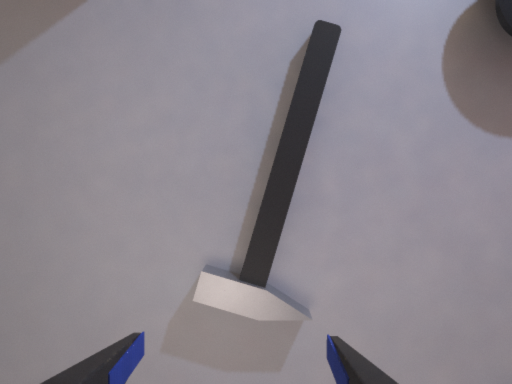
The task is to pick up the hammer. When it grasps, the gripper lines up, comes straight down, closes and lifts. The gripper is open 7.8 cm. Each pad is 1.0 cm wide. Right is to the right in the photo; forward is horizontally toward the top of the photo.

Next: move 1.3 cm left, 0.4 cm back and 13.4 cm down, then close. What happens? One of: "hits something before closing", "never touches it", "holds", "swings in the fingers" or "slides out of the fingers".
holds

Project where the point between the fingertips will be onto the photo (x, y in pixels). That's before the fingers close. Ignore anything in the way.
[232, 274]

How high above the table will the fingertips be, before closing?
0.6 cm

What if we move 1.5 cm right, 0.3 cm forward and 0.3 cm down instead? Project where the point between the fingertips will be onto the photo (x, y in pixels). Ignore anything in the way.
[269, 334]

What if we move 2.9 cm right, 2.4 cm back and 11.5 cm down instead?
[283, 306]

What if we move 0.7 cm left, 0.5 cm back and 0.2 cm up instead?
[219, 358]

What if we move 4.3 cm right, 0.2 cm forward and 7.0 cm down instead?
[311, 291]

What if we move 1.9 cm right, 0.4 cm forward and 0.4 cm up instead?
[279, 339]

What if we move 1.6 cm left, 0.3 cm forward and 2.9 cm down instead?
[209, 312]

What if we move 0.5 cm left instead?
[223, 344]

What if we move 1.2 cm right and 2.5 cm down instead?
[263, 321]
